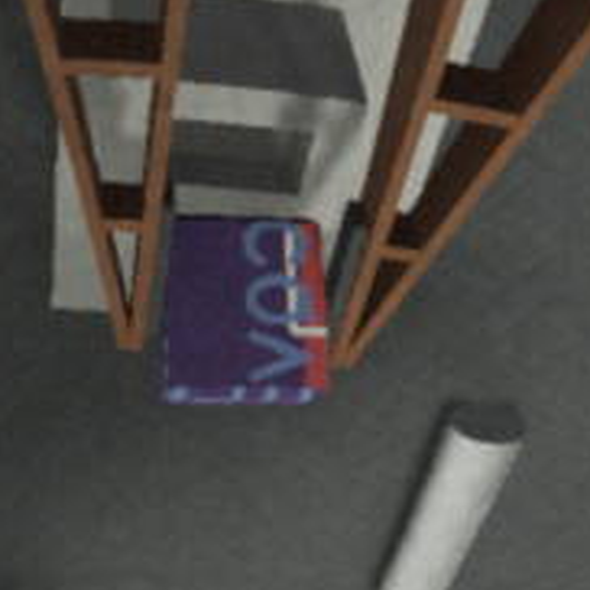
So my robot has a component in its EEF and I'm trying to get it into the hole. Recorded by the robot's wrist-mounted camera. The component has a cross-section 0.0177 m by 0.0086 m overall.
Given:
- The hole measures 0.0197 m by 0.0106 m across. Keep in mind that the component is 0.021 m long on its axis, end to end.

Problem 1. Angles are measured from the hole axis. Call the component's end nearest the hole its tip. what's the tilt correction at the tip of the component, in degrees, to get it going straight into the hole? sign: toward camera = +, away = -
-33°

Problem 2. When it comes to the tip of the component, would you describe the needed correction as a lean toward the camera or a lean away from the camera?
Away

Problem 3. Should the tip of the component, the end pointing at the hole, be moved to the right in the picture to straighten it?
No

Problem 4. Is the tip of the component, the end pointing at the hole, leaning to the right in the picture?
Yes
